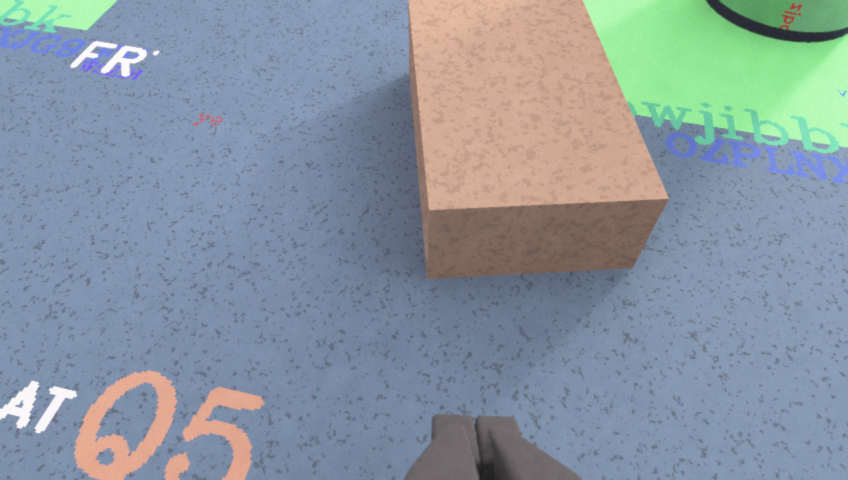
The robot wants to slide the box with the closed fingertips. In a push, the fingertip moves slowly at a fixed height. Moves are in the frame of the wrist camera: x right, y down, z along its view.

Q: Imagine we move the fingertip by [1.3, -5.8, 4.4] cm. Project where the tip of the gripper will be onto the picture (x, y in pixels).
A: [507, 177]

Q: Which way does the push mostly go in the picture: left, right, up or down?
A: up

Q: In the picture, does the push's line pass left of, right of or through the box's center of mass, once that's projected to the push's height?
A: Through it

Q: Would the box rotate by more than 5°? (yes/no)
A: no

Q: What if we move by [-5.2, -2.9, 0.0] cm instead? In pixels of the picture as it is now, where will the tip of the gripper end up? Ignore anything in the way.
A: [217, 293]

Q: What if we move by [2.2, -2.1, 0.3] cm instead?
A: [579, 332]
